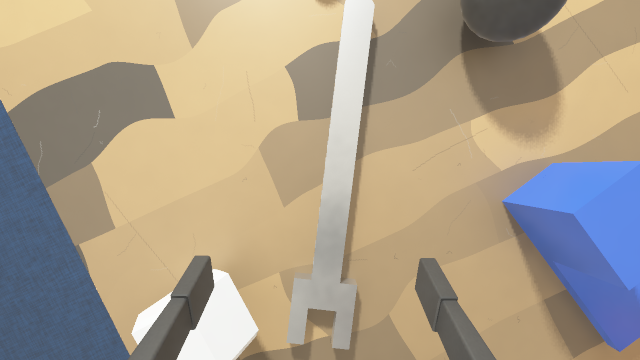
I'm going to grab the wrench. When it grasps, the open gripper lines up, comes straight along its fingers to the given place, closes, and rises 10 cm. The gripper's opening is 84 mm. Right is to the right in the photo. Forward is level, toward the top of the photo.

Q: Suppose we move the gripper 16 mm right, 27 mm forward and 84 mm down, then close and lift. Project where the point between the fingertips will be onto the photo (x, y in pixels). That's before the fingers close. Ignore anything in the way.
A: [339, 192]

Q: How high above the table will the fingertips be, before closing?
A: 13 mm

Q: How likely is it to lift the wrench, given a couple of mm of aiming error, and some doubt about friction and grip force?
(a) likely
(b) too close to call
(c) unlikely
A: b
